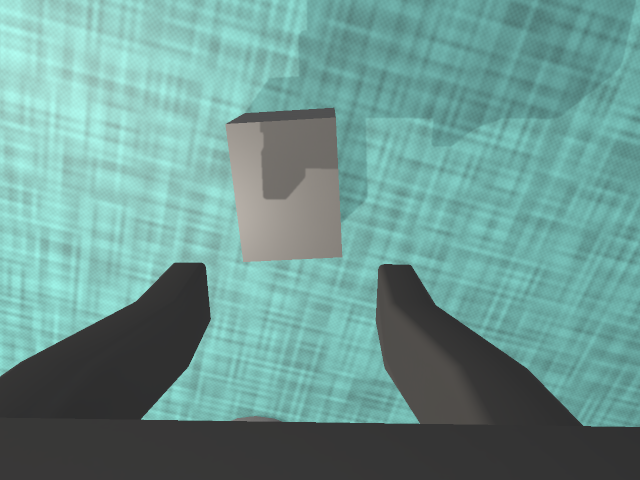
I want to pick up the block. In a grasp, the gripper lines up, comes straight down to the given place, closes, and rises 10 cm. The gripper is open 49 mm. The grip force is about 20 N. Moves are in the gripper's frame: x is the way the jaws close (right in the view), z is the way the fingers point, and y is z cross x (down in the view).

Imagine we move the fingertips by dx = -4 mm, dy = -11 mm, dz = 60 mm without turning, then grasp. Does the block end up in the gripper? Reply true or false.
false

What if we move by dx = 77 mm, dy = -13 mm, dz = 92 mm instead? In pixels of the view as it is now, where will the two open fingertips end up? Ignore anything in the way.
[419, 178] and [525, 178]

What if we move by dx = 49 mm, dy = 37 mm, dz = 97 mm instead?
[354, 270] and [449, 271]

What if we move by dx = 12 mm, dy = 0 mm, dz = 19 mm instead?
[257, 267] and [407, 269]

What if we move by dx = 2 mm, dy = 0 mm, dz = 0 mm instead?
[215, 293] and [384, 295]

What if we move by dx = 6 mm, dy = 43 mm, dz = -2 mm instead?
[236, 417] and [389, 420]

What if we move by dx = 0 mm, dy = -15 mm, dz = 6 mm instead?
[208, 239] and [377, 240]

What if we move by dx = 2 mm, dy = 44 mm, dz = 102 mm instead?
[266, 278] and [358, 279]
